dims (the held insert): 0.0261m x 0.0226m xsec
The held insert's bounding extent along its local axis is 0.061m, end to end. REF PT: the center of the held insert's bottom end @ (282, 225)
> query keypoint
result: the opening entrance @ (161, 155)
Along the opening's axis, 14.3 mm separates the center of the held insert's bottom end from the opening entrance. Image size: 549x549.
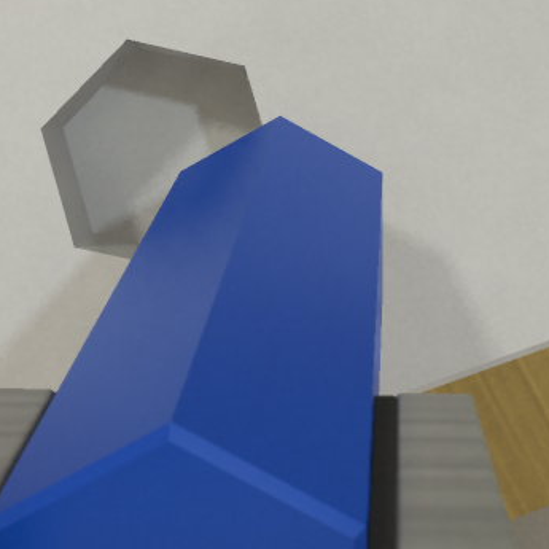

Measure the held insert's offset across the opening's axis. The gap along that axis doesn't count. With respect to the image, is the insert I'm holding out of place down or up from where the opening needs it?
down
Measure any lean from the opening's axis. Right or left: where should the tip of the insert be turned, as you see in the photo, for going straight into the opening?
left
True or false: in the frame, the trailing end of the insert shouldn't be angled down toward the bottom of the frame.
True
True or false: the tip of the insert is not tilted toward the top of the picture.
False
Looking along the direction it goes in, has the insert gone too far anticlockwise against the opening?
No
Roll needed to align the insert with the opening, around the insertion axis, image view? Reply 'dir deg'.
ccw 17
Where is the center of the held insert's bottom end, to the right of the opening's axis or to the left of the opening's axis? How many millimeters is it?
Right, 14.8 mm
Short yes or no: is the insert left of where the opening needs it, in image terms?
No
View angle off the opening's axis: 4°
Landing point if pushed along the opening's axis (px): (279, 214)
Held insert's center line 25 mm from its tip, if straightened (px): (291, 250)
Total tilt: 19°
